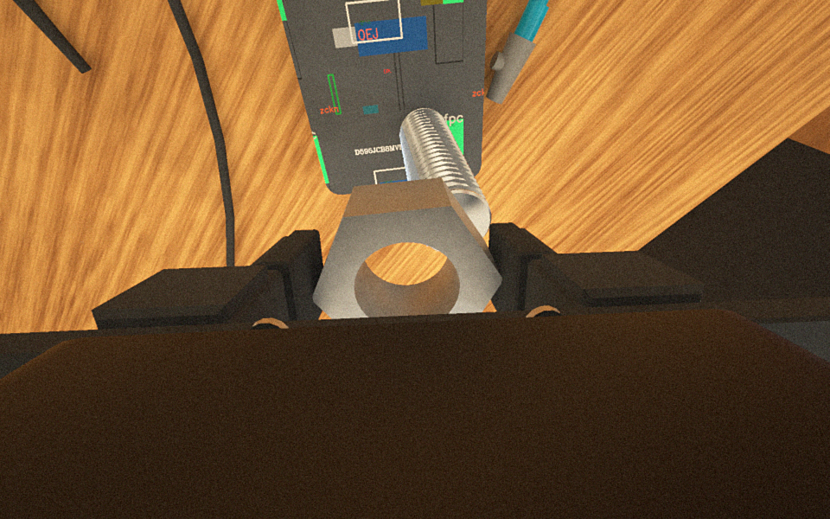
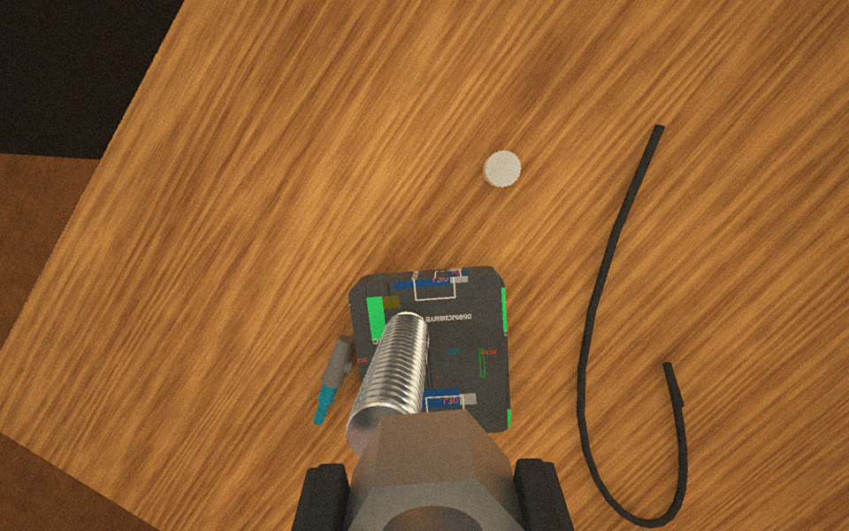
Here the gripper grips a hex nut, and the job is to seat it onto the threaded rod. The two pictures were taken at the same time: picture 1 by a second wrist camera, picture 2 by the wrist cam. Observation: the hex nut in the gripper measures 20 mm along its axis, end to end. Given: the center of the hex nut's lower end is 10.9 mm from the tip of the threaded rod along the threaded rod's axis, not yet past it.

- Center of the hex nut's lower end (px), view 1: [405, 248]
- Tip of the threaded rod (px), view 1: [455, 224]
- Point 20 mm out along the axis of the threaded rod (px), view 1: [469, 266]
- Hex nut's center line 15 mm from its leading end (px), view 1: [406, 277]
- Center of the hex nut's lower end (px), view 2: [430, 464]
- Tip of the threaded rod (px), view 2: [381, 436]
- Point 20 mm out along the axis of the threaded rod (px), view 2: [367, 487]
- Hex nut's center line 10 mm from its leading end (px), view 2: [431, 497]
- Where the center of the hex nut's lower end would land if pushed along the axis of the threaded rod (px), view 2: [432, 437]
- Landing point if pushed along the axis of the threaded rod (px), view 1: [402, 227]
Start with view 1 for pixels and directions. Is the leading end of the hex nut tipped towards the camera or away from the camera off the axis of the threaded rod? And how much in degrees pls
10° away
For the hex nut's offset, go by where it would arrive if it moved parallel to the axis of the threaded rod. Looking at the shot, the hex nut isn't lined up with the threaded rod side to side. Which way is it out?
Left
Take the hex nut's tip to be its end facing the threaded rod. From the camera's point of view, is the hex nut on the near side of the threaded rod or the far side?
The near side.
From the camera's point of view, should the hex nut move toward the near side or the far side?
Toward the far side.
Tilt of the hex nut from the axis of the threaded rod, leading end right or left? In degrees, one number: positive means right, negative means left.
+1
